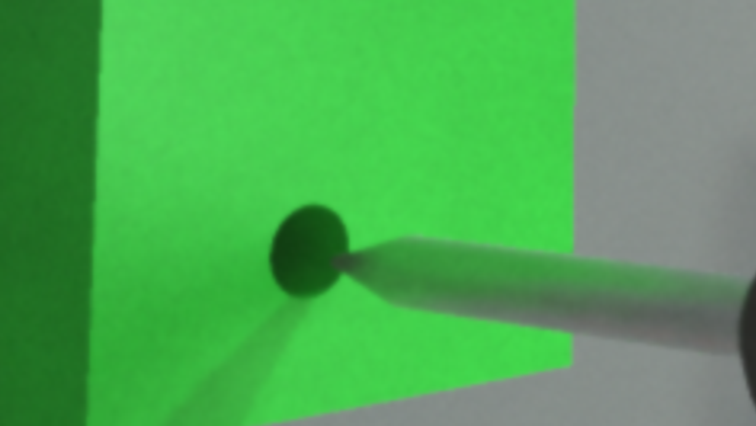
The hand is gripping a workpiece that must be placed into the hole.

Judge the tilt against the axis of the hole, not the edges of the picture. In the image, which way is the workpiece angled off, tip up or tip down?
Tip up

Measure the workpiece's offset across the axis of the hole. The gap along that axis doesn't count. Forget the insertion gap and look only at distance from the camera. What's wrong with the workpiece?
Too far from the camera.

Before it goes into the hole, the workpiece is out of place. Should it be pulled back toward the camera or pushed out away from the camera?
Pulled back

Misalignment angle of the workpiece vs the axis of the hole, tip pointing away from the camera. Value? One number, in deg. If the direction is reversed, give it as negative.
-2

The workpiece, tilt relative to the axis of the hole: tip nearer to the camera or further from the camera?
nearer
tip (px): (334, 261)
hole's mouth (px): (310, 251)
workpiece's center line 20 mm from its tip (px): (578, 294)

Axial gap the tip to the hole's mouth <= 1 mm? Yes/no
yes
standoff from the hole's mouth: 0.2 mm
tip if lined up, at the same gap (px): (312, 251)
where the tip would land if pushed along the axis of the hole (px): (332, 261)
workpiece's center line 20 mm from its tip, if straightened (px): (573, 278)
